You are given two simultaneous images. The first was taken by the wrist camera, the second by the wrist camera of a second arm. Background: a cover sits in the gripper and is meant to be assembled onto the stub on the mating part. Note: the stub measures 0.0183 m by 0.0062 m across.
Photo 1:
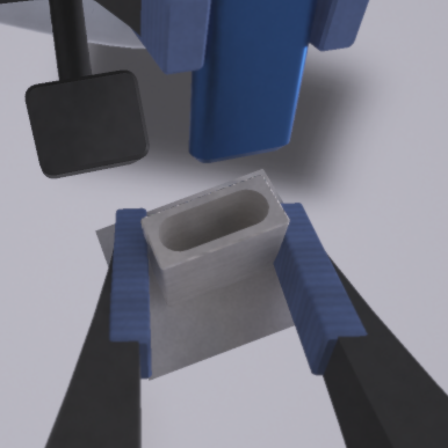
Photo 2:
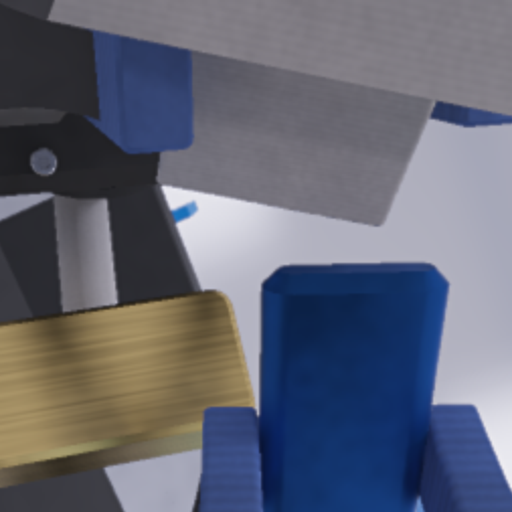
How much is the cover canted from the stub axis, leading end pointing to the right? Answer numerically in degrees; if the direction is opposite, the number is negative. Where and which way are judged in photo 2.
-14

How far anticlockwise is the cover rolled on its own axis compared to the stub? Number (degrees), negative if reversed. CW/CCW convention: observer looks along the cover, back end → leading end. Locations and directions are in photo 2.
-1

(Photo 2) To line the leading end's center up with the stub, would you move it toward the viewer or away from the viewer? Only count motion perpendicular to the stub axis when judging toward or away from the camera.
Toward

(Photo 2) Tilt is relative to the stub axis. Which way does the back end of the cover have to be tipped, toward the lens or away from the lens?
Away from the lens

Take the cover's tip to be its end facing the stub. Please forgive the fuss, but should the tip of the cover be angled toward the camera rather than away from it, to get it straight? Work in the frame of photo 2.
Yes

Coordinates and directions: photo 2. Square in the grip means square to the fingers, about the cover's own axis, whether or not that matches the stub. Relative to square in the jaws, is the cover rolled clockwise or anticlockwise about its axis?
Clockwise
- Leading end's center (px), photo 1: (213,219)
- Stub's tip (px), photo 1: (238,153)
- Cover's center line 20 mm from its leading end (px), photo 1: (210,268)
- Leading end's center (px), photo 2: (272,177)
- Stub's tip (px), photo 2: (355,267)
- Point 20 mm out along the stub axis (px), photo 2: (375,27)
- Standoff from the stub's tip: 7 mm
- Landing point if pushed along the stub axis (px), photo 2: (270,246)
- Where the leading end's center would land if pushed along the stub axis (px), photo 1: (216,184)
